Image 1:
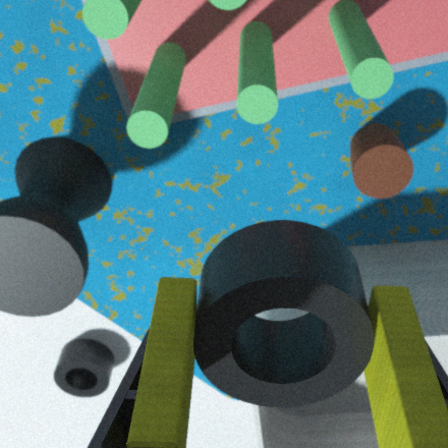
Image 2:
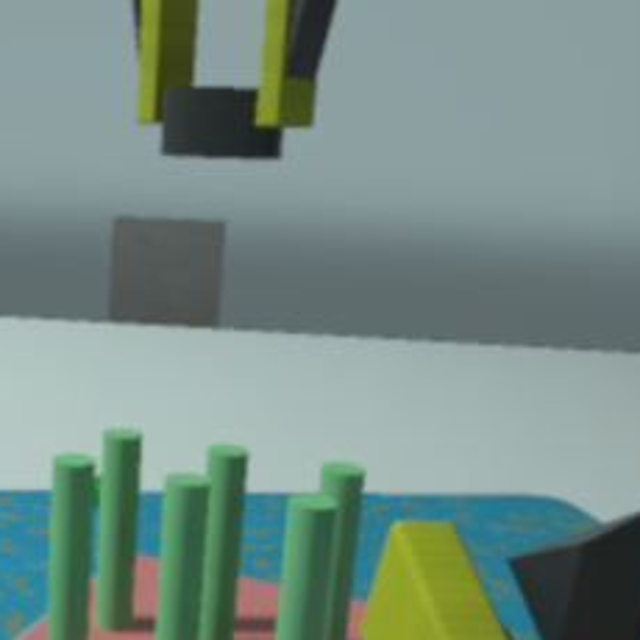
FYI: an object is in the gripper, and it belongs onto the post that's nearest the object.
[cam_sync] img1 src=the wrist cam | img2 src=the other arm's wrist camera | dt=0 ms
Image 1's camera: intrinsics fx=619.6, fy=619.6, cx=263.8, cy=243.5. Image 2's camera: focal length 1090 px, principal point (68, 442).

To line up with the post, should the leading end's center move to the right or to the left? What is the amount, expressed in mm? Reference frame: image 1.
Left, 3.7 mm
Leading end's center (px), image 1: (280, 286)
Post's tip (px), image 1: (257, 104)
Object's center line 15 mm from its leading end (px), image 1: (283, 341)
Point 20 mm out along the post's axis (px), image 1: (257, 133)
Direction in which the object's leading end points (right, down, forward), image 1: [-0.02, -0.58, 0.82]
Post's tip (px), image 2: (187, 479)
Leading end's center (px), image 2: (220, 157)
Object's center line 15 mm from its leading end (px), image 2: (224, 96)
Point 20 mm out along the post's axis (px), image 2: (192, 409)
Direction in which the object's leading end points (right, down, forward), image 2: [-0.03, 0.96, 0.27]
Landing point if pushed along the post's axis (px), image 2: (198, 482)
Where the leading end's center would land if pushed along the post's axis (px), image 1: (269, 106)
